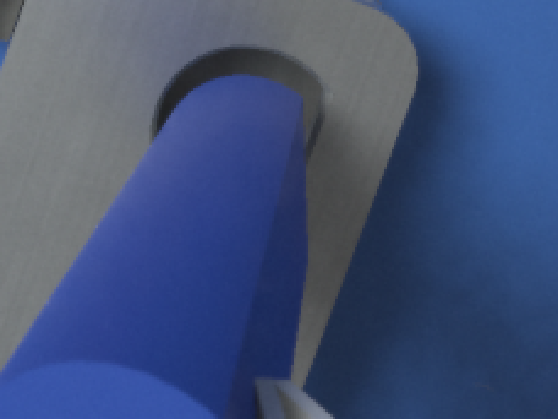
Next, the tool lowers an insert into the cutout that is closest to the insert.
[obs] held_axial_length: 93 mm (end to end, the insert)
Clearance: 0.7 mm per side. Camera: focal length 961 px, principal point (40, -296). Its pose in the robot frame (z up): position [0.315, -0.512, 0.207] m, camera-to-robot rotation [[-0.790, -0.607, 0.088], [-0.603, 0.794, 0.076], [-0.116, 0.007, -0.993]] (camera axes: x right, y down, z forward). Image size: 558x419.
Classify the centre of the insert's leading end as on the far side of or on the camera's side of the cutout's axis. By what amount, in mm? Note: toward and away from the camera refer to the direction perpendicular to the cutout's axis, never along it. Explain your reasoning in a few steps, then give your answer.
Leading end at (251, 171), cutout at (248, 142)
Gap along the axis ≈ 7.8 mm
Pushed straight in, it lands at (246, 150)
Its miss has a component of 7.3 px away from the camera
Scale that way ≈ 5.55 px/mm
Offset = 7.3 / 5.55 = 1.3 mm
Answer: 1.3 mm to the far side

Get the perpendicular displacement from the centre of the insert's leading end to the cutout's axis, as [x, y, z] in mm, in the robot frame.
[0.6, -1.4, 0.0]

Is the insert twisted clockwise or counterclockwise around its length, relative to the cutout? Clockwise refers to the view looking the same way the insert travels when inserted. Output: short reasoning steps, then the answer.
Across its leading end, its midline runs from (178, 163) to (326, 180)
Matched to the cutout, that would run from (183, 136) to (322, 208)
So it's rolled about 21° counterclockwise
Answer: counterclockwise

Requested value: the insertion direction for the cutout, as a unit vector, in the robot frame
[0.00, 0.00, -1.00]

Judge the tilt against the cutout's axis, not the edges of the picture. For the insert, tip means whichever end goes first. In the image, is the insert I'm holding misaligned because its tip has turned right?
Yes

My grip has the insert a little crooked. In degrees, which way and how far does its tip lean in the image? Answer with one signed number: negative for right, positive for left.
-11°

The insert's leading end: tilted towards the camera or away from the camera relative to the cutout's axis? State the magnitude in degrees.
9° away

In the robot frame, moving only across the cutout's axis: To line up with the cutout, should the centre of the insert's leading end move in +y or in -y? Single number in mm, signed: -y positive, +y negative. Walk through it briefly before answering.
Move right ≈ 0.7 mm, along [-0.65, -0.76, 0.00]
Move away from the camera ≈ -1.3 mm, along [-0.76, 0.65, 0.00]
y: 0.7 × -0.76 + -1.3 × 0.65 = -1.4 mm
Answer: 1.4

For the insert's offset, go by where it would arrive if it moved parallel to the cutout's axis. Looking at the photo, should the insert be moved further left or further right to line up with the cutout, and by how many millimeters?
Further right, 0.7 mm

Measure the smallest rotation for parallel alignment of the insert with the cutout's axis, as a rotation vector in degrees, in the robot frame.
[3, -14, 0]
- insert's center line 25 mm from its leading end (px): (230, 231)
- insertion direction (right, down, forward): [0.12, -0.01, 0.99]
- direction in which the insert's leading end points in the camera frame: [0.33, 0.10, 0.94]
